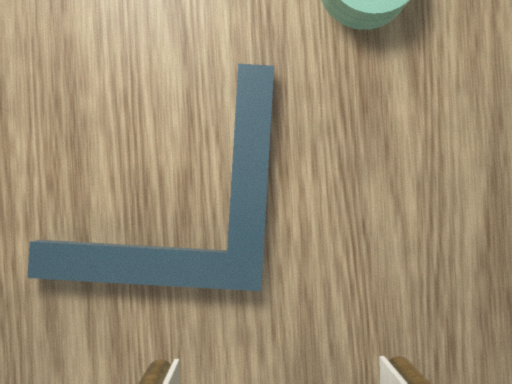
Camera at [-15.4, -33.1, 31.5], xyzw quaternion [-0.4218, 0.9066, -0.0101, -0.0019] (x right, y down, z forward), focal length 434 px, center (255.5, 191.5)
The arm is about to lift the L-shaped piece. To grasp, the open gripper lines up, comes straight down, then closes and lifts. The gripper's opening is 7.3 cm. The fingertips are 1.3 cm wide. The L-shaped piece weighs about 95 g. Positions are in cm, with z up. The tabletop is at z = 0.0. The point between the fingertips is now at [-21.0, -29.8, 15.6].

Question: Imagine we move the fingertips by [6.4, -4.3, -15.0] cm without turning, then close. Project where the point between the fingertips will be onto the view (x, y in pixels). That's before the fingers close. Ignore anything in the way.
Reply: [253, 181]

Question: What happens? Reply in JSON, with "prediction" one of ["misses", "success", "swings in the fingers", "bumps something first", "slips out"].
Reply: {"prediction": "success"}

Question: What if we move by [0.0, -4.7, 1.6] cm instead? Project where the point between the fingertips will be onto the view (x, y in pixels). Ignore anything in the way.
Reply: [392, 300]

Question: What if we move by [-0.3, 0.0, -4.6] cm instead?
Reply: [276, 339]
